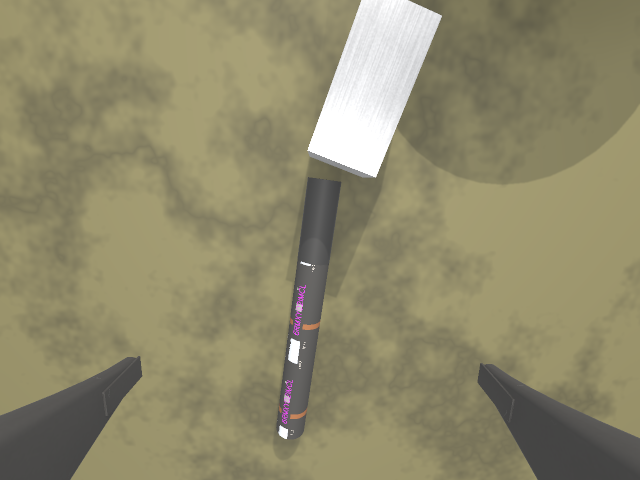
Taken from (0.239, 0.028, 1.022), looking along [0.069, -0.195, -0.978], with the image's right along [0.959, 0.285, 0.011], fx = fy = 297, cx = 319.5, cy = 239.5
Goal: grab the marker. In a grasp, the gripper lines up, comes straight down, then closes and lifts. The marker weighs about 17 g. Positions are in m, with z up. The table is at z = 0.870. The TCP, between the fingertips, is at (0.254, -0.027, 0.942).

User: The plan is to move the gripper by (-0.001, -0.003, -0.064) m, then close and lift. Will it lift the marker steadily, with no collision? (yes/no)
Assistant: yes

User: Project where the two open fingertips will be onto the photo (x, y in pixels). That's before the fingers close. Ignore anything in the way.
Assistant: (210, 293) and (408, 298)

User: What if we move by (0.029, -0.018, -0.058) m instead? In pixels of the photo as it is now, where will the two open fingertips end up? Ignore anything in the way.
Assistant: (258, 340) and (457, 344)

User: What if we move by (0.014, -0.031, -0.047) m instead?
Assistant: (216, 368) and (429, 372)

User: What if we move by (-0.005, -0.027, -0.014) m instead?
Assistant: (136, 401) and (416, 406)

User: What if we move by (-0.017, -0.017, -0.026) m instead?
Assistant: (130, 352) and (389, 357)

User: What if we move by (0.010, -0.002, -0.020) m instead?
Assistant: (198, 343) and (473, 348)

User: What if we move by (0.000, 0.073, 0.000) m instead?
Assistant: (189, 121) and (587, 134)
